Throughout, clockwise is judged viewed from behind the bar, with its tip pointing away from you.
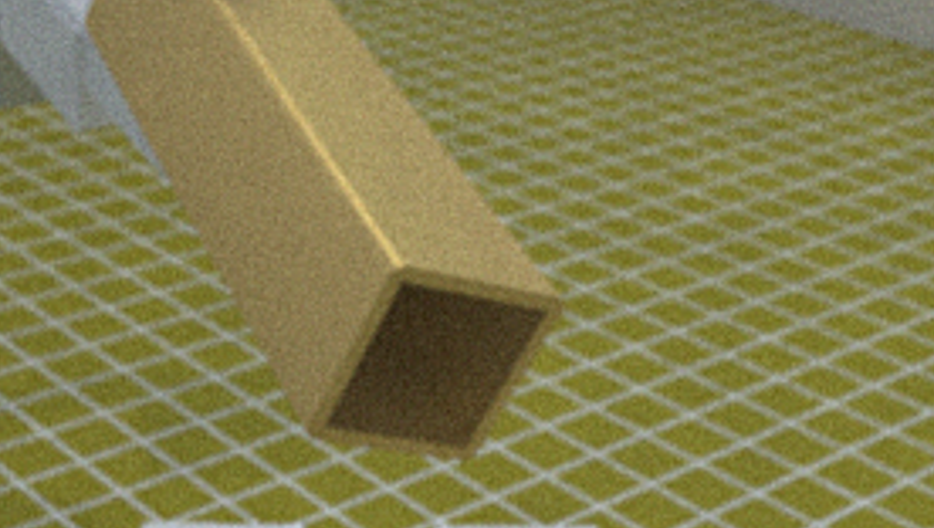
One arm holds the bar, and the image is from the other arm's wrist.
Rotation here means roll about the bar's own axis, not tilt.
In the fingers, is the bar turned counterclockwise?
yes
